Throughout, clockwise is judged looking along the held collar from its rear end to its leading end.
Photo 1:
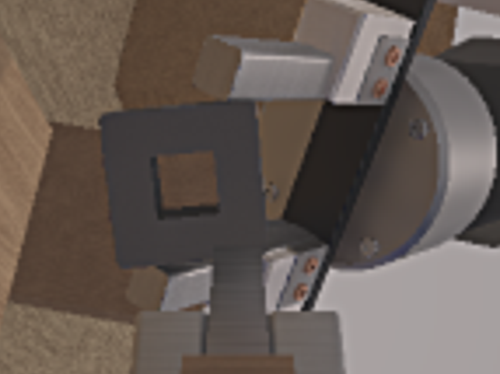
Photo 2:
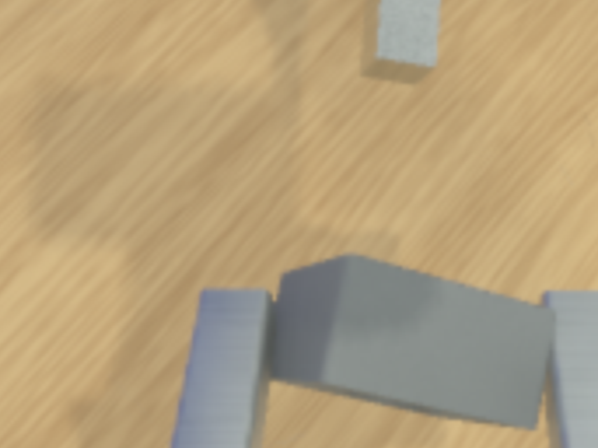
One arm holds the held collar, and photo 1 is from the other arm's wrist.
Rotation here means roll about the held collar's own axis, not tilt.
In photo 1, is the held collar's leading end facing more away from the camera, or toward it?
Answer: toward
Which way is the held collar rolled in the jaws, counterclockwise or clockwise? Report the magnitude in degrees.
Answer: clockwise, 24°
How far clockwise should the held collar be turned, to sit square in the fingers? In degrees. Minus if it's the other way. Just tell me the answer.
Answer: -24
